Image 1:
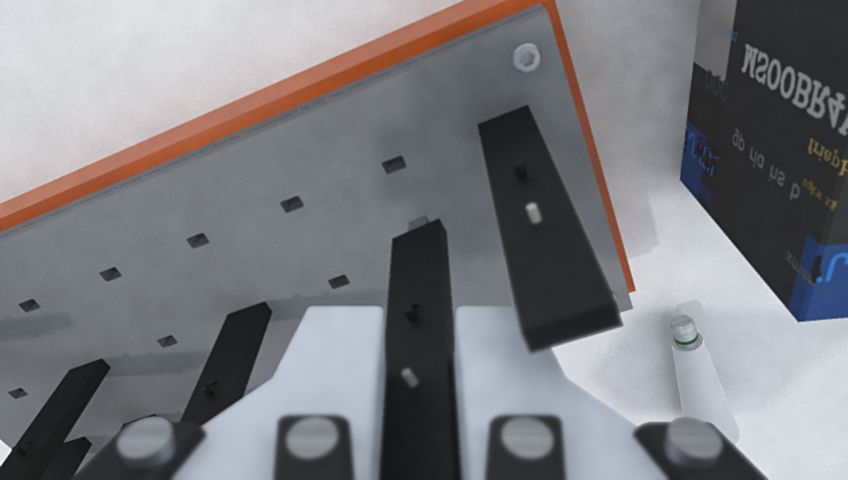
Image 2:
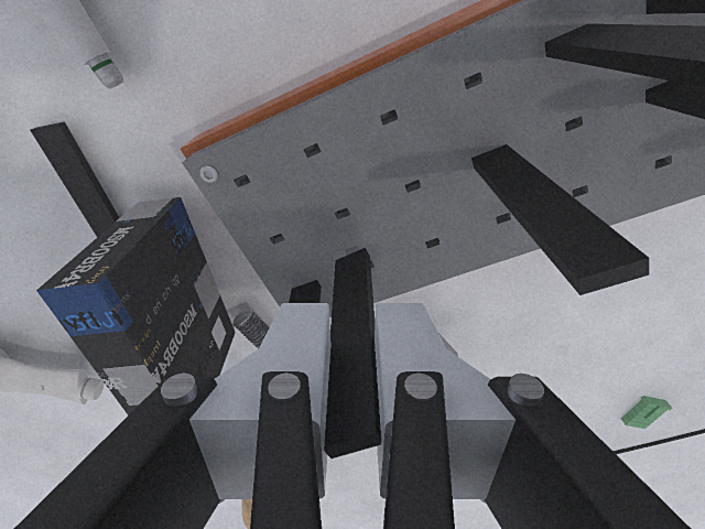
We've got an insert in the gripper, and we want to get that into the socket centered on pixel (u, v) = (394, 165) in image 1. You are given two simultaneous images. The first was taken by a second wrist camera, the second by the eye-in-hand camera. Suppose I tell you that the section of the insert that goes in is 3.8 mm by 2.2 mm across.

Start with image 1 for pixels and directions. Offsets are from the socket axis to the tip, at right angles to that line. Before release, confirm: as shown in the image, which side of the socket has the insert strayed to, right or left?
Right
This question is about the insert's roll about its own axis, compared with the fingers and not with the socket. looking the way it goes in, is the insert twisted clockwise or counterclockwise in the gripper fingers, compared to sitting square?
counterclockwise
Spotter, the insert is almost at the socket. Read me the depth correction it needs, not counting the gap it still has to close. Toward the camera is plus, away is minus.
+9.1 mm
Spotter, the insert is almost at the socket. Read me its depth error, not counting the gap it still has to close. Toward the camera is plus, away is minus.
-9.1 mm
